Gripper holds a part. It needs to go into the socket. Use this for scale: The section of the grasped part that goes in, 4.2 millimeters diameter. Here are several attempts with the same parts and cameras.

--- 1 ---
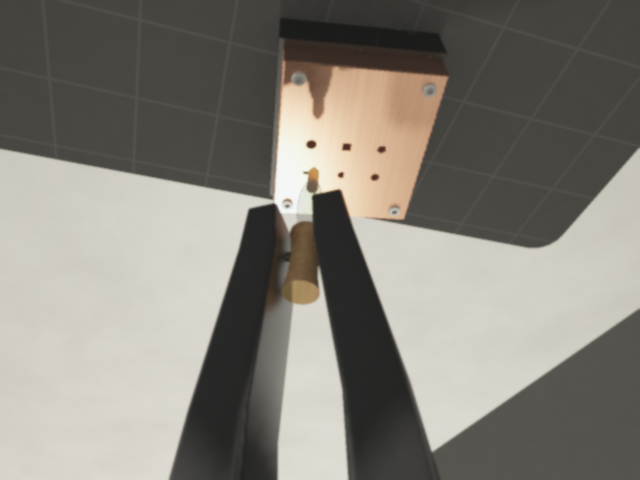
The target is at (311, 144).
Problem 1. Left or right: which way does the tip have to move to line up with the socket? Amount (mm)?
1 mm left
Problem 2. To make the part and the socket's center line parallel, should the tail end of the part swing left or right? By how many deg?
6° right
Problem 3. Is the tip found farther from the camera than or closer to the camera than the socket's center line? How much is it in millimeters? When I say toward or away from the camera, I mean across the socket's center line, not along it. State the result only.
1 mm farther

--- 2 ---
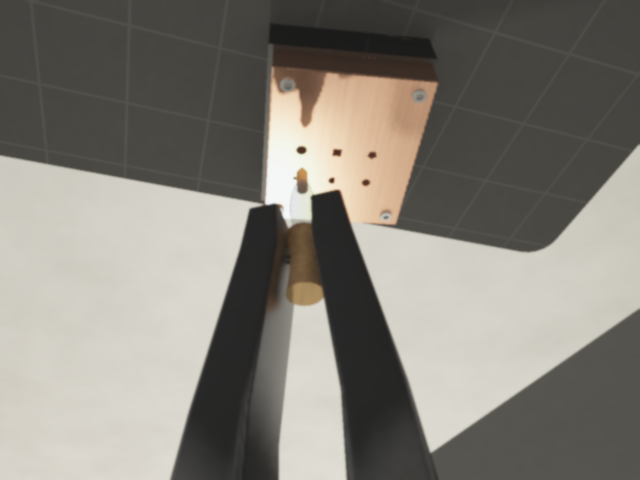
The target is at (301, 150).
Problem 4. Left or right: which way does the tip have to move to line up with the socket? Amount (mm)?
0 mm
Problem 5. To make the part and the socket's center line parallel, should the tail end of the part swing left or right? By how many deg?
0°
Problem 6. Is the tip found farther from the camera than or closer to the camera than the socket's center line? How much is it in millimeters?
0 mm

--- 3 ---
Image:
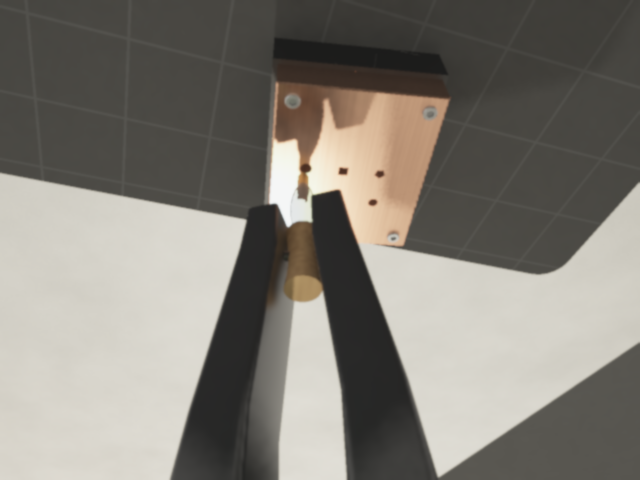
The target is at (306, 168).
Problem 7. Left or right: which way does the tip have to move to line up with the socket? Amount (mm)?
1 mm right
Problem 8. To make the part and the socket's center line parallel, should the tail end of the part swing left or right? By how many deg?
1° right
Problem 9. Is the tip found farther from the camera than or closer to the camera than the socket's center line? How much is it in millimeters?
2 mm farther

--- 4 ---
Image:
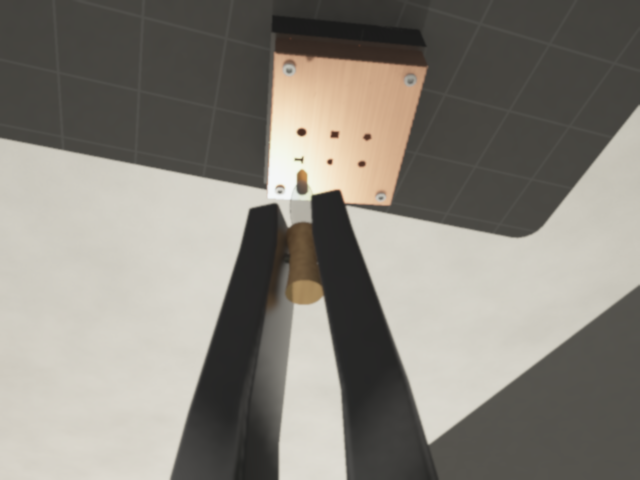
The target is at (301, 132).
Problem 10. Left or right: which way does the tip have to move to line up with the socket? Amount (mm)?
0 mm
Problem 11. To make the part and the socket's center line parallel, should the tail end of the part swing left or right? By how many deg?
0°
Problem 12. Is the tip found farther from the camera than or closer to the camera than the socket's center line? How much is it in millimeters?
3 mm closer

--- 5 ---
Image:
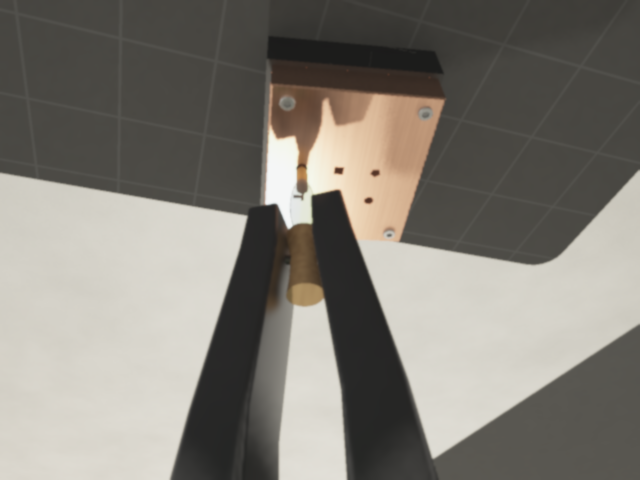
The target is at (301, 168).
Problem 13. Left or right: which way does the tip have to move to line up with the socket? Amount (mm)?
0 mm
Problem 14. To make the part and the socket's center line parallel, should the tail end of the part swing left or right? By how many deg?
0°
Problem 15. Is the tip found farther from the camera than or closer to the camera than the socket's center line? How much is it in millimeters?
0 mm

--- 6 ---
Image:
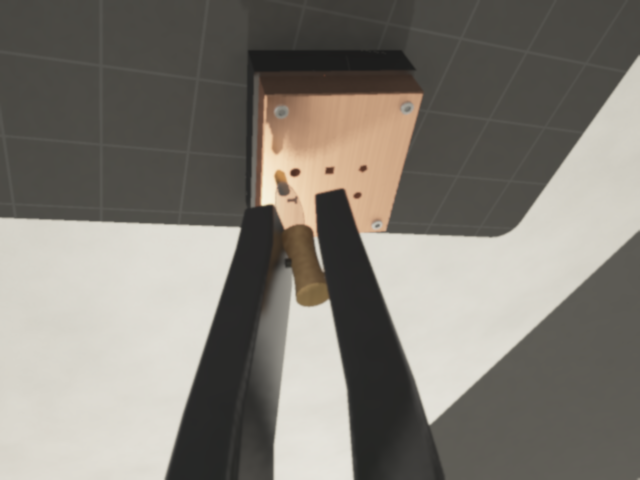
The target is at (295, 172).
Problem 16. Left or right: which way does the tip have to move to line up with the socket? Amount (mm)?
6 mm right
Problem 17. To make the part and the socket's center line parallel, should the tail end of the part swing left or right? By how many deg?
0°
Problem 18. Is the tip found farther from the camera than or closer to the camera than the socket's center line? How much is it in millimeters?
7 mm closer

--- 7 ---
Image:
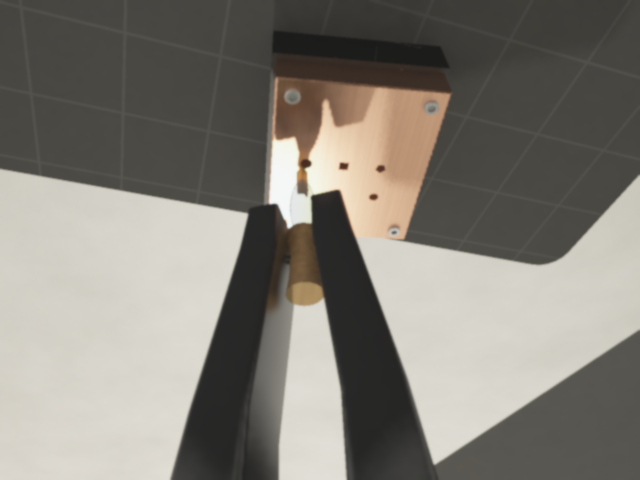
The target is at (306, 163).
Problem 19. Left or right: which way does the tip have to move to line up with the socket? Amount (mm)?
2 mm right
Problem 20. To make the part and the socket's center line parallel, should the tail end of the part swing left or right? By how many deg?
0°
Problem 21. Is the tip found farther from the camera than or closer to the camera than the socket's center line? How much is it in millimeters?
2 mm farther

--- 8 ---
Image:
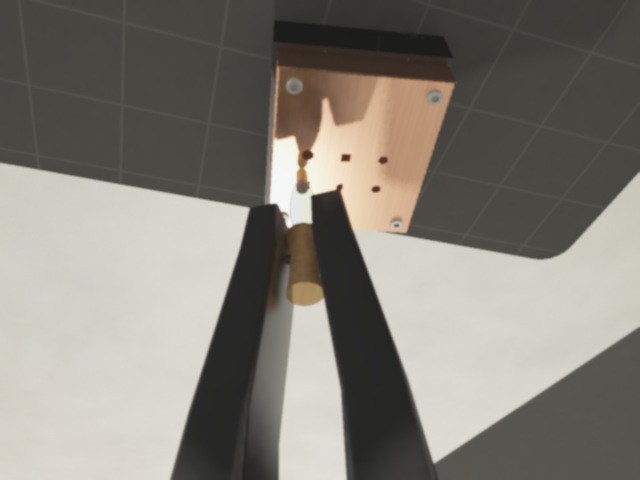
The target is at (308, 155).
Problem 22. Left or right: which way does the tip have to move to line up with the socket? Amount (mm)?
2 mm right
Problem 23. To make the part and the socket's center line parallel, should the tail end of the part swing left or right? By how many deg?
0°
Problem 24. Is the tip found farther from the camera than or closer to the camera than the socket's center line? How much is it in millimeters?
6 mm farther
